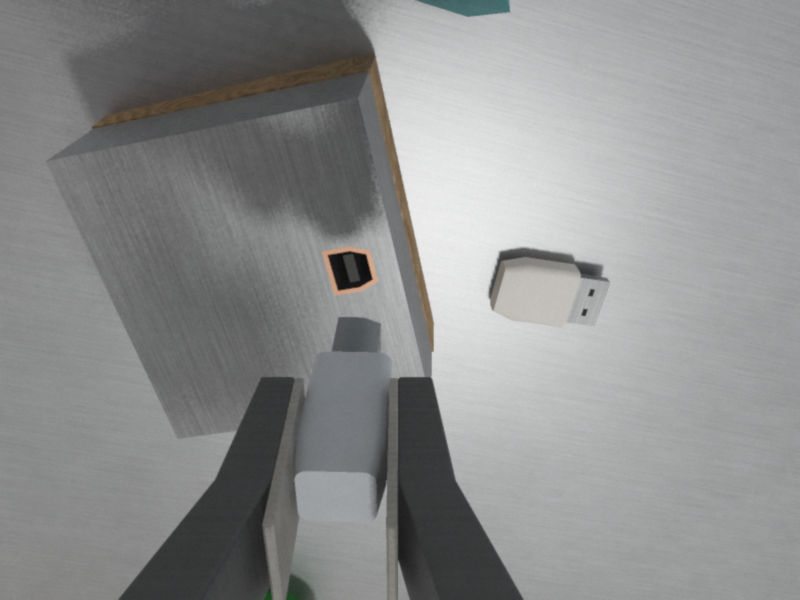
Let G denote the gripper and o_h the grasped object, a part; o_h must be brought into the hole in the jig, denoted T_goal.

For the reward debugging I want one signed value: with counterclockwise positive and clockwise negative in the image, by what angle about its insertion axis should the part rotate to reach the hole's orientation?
12°
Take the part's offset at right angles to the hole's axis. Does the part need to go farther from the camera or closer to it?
Farther from the camera, by 1.4 mm.
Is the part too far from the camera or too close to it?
Too close to the camera, by 1.4 mm.
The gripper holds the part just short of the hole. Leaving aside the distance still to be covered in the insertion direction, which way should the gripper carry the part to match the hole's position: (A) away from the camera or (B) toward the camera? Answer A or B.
A
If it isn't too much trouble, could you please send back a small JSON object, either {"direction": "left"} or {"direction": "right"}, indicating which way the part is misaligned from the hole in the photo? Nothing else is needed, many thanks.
{"direction": "right"}
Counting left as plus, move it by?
4.3 mm
